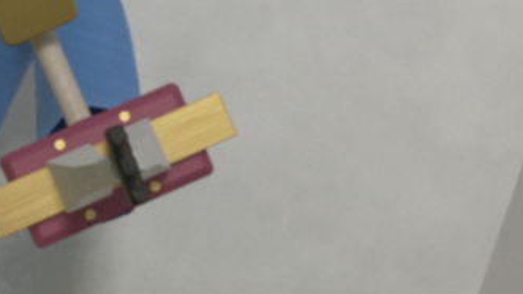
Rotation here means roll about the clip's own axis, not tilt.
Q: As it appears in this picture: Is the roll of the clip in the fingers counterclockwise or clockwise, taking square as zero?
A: Clockwise

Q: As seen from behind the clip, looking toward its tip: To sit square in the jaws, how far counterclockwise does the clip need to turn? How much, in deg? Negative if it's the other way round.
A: -4
